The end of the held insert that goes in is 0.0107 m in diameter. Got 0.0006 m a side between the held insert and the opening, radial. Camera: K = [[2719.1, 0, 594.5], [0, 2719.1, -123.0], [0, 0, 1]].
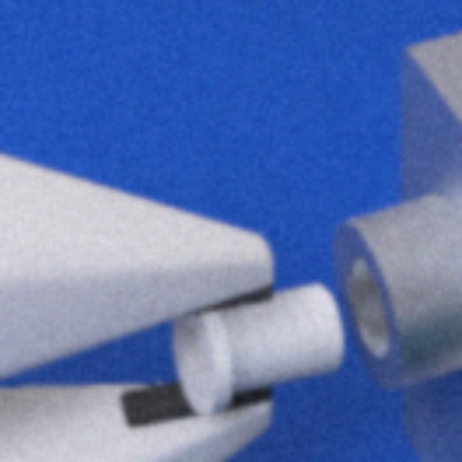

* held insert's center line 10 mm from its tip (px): (248, 344)

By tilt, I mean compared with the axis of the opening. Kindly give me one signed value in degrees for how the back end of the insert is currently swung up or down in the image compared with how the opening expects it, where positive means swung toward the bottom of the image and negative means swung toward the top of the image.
-5°

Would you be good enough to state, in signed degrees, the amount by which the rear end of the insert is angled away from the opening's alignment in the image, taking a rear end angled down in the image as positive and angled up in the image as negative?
-5°
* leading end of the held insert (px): (325, 327)
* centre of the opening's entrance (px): (366, 305)
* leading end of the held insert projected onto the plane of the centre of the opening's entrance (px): (371, 313)

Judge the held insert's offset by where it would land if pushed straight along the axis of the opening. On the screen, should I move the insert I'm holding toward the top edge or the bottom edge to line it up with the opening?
top

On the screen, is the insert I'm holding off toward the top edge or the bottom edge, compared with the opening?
bottom
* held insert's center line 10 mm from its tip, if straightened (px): (248, 352)
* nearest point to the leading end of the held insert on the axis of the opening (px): (320, 320)

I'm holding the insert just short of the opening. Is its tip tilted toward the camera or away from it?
Away from the camera.

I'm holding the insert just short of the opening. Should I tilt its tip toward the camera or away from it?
Toward the camera.
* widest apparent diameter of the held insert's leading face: 88 px
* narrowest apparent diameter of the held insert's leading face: 31 px
